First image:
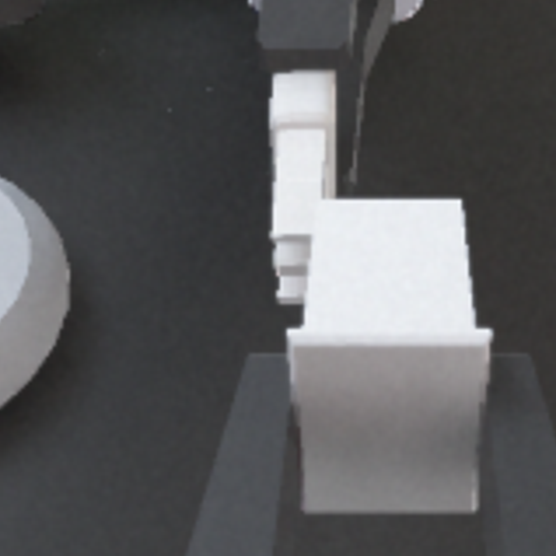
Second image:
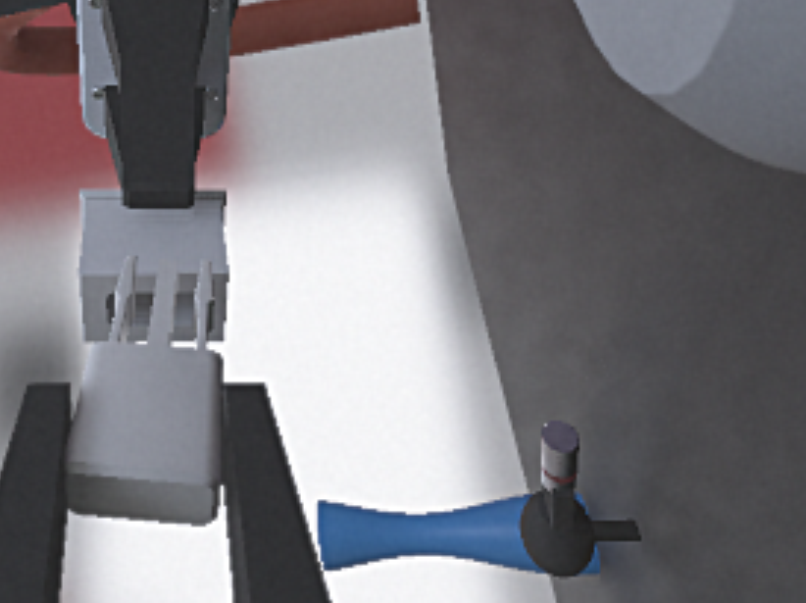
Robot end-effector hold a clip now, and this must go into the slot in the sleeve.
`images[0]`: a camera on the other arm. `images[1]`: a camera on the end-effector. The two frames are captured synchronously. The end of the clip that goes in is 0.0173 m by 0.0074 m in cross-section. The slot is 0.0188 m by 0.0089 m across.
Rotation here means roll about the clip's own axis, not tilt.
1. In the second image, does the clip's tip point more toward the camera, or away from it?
Away
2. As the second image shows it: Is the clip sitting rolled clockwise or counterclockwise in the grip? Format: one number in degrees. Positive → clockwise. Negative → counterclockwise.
0.2
